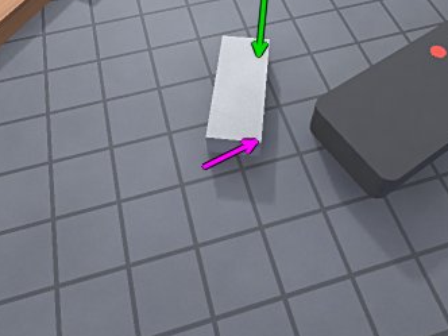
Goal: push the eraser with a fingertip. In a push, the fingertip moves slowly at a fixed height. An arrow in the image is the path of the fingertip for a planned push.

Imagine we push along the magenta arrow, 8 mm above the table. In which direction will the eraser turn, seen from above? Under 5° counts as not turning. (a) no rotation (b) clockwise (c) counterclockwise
c
